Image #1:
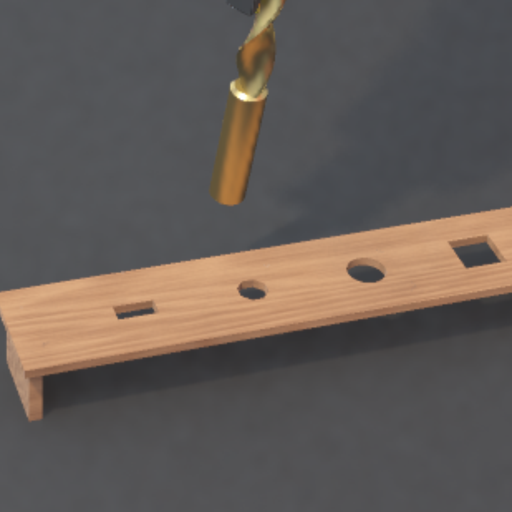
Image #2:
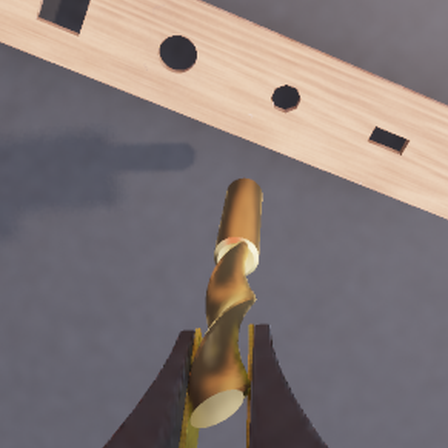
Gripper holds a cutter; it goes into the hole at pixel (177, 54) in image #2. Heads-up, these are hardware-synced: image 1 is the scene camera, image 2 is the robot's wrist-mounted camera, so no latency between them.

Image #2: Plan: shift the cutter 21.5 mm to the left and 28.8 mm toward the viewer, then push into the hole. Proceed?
No. Tilt the cutter's tail end 3 degrees to the right and 6 degrees away from the viewer, pivoting on its leading end. Then make that move, and slide it straight in.
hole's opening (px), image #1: [366, 270]
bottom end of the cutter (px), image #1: [226, 195]
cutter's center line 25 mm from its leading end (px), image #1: [243, 114]
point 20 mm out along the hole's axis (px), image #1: [374, 202]
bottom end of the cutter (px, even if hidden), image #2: [244, 193]
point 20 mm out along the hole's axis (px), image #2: [166, 82]
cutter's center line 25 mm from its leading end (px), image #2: [238, 240]
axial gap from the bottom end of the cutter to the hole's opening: 10.3 mm
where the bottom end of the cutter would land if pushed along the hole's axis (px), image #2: [245, 174]
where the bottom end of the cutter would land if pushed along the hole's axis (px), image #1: [224, 229]
